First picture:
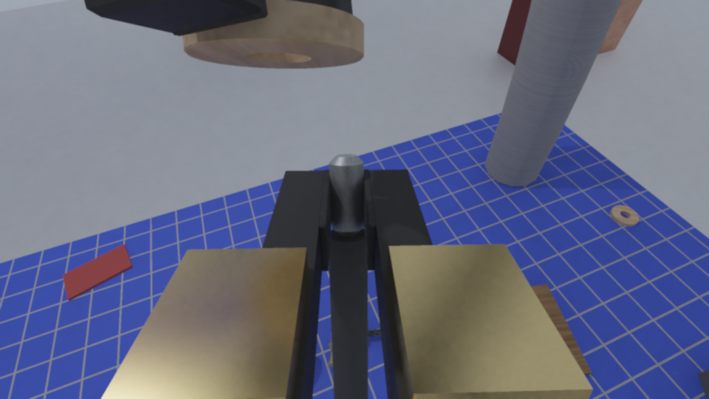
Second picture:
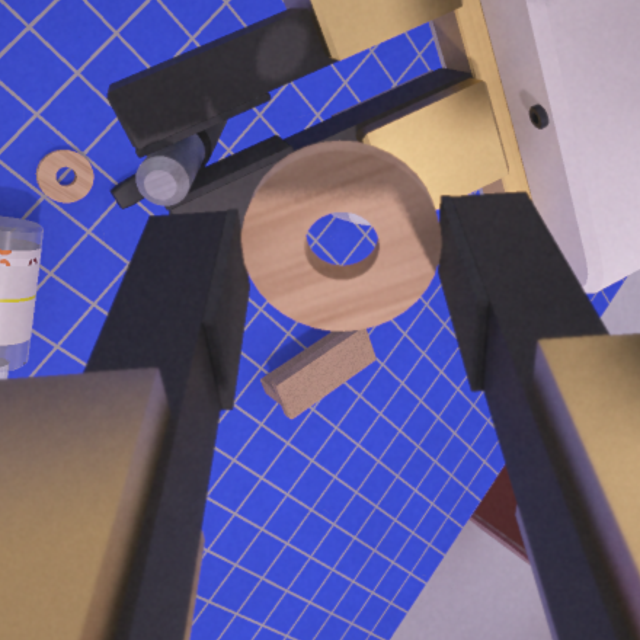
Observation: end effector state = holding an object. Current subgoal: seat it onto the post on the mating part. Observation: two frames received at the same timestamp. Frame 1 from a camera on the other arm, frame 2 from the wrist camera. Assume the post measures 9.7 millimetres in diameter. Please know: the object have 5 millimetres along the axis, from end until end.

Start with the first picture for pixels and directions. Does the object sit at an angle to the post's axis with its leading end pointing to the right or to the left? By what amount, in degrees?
left, 1 degree

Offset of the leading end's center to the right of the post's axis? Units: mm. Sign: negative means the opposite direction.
-13.6

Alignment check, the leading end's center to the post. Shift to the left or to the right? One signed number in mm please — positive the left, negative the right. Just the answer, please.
-13.6

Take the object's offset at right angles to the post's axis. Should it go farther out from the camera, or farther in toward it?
Farther out from the camera, 29.5 mm.

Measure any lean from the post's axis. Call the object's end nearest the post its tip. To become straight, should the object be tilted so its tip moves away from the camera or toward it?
It should be tilted so its tip moves away from the camera.
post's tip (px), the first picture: [346, 155]
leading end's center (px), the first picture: [278, 58]
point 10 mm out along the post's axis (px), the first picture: [345, 118]
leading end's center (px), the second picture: [342, 233]
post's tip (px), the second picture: [160, 185]
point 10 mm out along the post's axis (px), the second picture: [147, 205]
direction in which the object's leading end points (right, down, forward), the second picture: [-0.02, -0.45, 0.89]
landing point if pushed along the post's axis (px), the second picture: [338, 183]
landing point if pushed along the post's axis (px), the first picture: [287, 181]
